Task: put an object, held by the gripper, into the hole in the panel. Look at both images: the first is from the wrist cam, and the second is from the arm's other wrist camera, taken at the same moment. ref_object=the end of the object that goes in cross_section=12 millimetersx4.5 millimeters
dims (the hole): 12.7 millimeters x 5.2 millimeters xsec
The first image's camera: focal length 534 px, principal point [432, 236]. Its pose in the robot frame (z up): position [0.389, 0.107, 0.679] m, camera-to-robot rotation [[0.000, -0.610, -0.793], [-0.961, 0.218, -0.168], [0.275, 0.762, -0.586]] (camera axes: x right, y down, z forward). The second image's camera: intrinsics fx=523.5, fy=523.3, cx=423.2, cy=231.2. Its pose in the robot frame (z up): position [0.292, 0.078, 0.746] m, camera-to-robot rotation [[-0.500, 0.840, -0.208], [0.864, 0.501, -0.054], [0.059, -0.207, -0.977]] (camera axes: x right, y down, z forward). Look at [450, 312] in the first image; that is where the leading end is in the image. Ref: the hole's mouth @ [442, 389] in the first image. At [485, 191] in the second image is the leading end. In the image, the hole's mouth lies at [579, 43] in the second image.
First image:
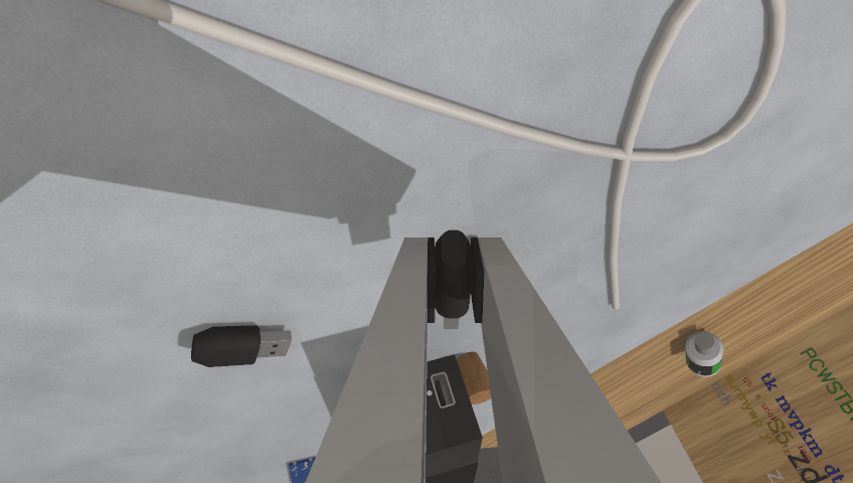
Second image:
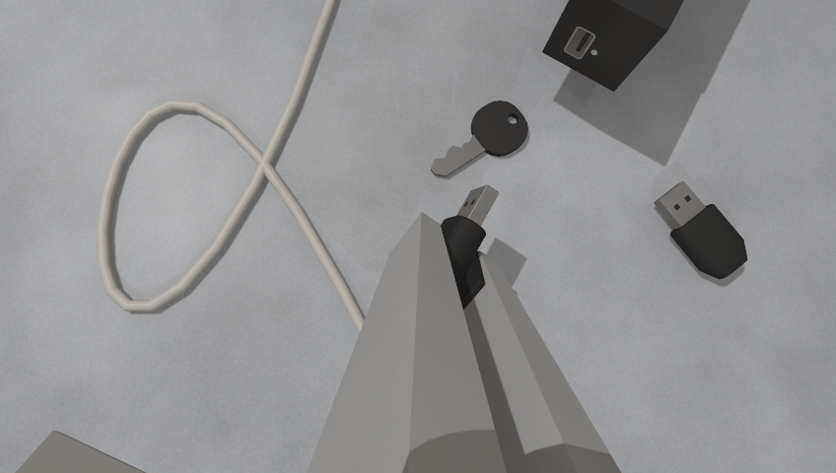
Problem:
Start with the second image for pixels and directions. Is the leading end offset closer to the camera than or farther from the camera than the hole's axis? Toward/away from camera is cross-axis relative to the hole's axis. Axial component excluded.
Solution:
Farther

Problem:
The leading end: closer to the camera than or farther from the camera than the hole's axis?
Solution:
Farther

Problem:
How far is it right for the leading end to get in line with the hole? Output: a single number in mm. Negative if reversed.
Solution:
+2.3

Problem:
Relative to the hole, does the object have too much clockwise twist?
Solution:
Yes.

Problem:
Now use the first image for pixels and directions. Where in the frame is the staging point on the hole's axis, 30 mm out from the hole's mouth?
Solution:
[444, 356]

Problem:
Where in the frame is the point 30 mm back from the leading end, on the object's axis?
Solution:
[453, 256]

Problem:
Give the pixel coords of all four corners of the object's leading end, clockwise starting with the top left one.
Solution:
[443, 295], [457, 295], [458, 329], [443, 329]

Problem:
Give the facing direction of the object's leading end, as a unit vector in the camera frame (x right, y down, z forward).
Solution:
[0.00, 0.61, 0.79]

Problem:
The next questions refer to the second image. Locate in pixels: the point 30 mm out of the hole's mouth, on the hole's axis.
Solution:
[534, 120]

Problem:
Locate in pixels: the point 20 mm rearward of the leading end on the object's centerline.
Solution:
[451, 249]

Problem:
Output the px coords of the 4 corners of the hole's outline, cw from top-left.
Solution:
[578, 27], [594, 35], [579, 58], [565, 50]

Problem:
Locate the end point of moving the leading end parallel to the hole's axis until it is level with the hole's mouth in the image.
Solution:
[570, 43]

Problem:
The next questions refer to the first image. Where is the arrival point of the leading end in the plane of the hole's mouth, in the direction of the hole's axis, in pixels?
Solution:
[446, 382]
